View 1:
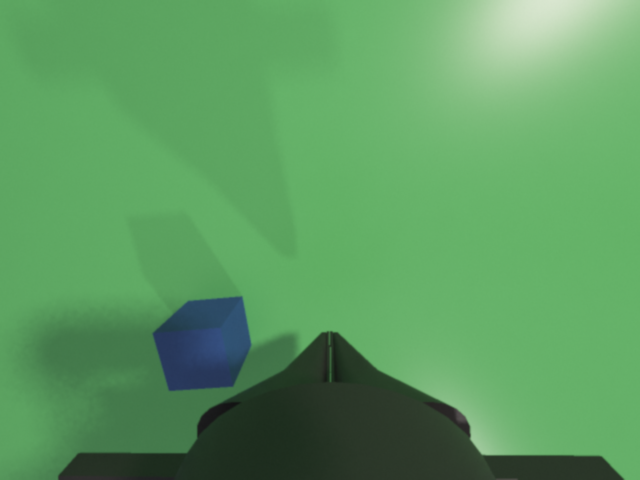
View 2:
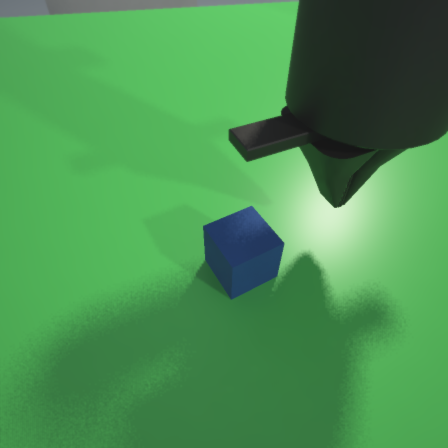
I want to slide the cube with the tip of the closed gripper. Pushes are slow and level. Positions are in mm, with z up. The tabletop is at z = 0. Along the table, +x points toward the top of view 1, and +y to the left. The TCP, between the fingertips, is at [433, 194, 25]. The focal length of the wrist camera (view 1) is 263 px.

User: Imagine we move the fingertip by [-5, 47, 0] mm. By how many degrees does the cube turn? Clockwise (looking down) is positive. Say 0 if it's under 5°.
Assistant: 0

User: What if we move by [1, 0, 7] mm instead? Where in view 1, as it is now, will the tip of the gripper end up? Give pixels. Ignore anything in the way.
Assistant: [330, 352]

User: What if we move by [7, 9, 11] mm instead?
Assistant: [306, 347]

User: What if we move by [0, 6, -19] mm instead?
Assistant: [317, 321]
